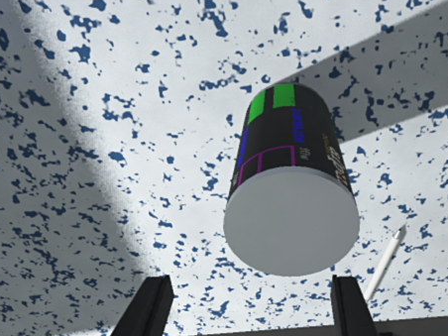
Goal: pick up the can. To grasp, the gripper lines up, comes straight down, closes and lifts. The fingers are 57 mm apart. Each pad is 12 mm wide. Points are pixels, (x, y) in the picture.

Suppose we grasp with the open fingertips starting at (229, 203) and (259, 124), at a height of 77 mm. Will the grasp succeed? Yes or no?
No
